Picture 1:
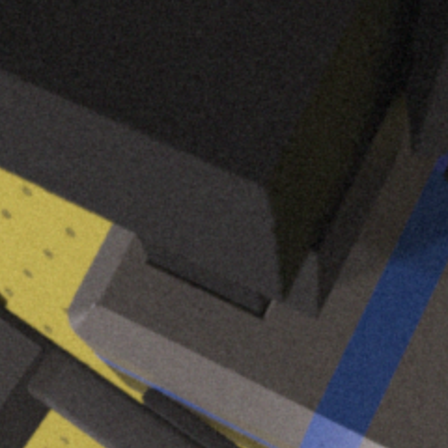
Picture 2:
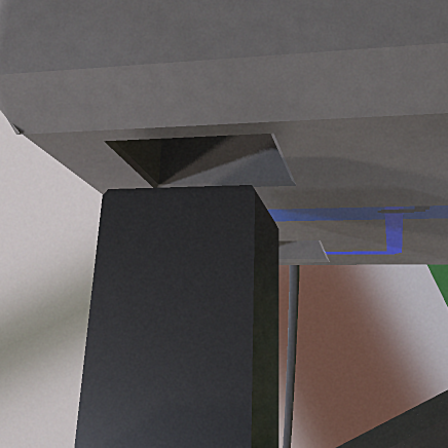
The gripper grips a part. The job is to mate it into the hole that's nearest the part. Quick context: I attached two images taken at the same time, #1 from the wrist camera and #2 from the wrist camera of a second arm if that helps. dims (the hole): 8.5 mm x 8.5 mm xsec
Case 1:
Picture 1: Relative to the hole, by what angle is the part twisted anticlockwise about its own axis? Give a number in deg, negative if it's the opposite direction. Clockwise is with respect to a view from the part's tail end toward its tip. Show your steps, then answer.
Across its tip, its midline runs from [180, 209] to [286, 258]
Matched to the hole, that would run from [180, 209] to [286, 258]
So it's rolled about 0°
Answer: 0
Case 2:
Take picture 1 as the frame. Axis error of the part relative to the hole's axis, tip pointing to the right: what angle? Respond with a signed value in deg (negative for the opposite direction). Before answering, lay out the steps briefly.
Tip at [232, 233]
30 mm back along its center line: [190, 56]
If it were straight, that would be at [191, 57]
The difference has a component of 0.6 px to the left
At about 23.31 px/mm, that's 0.6 / 23.31 = 0.0 mm
Its tail end leans asin(0.0 / 30) = 0° that way
Answer: 0
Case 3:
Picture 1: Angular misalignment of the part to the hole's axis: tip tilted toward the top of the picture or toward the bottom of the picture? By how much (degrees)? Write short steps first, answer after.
Tip at [232, 233]
30 mm back along its center line: [190, 56]
If it were straight, that would be at [191, 57]
The difference has a component of 0.3 px toward the top of the picture
At about 21.51 px/mm, that's 0.3 / 21.51 = 0.0 mm
Its tail end leans asin(0.0 / 30) = 0° that way
Answer: 0°
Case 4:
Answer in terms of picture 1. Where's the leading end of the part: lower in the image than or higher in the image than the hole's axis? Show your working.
Tip at [232, 233], hole at [233, 233]
Gap along the axis ≈ 2.3 mm
Pushed straight in, it lands at [234, 242]
Its miss has a component of 9.5 px toward the bottom of the picture
Scale that way ≈ 14.44 px/mm
Offset = 9.5 / 14.44 = 0.7 mm
Answer: lower
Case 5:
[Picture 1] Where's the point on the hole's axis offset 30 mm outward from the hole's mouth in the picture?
[195, 63]
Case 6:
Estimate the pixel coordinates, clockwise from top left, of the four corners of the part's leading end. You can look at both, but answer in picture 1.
[206, 159], [311, 207], [259, 310], [154, 260]
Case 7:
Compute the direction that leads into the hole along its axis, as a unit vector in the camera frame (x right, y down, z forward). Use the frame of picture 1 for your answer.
[0.19, 0.29, 0.94]
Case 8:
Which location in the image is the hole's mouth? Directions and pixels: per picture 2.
[207, 165]
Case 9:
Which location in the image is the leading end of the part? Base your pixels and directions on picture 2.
[197, 206]
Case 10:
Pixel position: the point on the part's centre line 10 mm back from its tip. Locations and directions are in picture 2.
[186, 404]
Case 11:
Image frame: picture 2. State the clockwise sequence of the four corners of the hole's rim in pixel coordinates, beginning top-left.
[110, 142], [269, 135], [291, 184], [158, 188]
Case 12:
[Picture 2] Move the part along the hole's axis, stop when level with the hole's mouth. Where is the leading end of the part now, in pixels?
[199, 167]
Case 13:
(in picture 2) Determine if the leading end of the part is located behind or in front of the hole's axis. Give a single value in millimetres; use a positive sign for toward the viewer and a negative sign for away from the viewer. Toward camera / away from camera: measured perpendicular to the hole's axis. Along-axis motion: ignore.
-0.5
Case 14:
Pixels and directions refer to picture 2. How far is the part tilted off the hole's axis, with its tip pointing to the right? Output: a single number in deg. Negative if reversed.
0
